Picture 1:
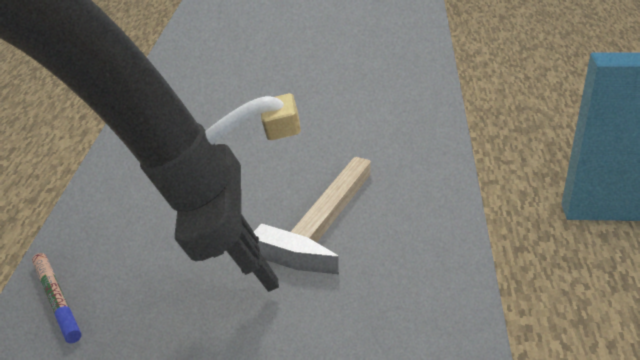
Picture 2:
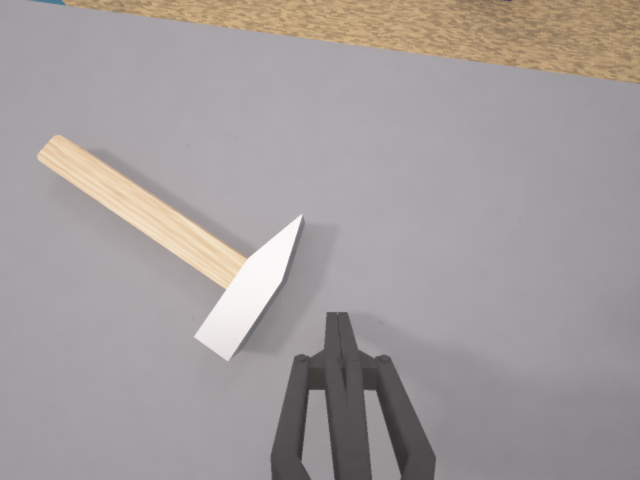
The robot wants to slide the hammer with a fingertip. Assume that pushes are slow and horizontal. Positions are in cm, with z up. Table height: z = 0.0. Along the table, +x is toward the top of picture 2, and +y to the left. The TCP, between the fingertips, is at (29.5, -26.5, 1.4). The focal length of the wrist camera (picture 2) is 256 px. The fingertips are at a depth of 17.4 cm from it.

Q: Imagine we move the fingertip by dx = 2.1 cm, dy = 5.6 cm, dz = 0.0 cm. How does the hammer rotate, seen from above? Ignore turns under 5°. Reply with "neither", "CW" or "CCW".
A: neither

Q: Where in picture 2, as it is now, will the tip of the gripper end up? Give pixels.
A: (256, 288)
